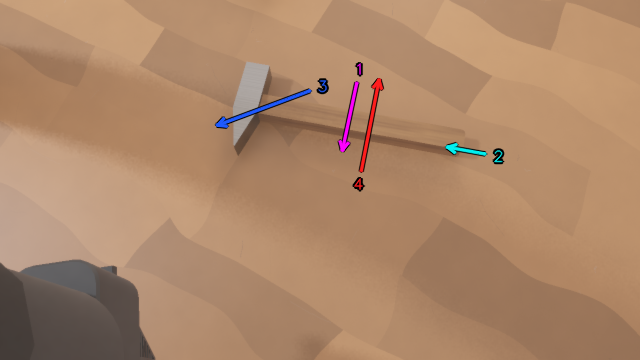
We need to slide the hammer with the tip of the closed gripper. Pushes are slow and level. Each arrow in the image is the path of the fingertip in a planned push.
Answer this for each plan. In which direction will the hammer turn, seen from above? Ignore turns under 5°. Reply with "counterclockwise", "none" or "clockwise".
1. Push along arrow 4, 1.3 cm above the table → counterclockwise
